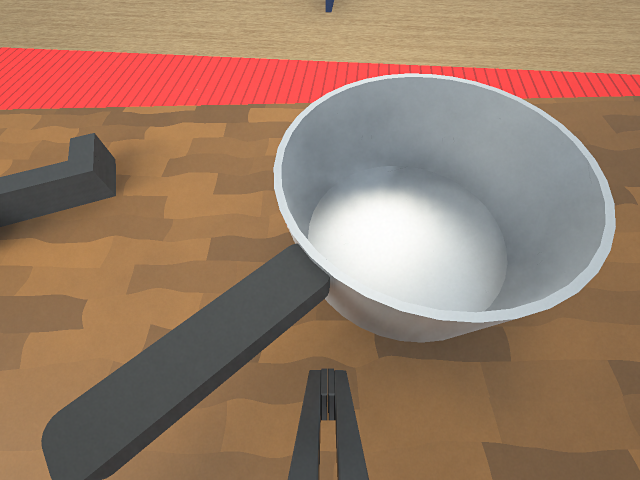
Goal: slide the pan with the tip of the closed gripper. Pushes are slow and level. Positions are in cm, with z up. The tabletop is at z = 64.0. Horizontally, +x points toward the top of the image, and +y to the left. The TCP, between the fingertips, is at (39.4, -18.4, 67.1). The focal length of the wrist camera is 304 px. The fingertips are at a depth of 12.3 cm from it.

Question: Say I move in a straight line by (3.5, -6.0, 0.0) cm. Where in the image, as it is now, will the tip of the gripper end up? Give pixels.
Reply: (455, 296)

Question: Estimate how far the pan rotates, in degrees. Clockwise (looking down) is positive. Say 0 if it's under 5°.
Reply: -21

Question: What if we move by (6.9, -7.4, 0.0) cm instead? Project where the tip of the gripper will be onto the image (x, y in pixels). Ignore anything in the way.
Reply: (468, 233)

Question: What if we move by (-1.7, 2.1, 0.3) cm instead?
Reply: (271, 428)
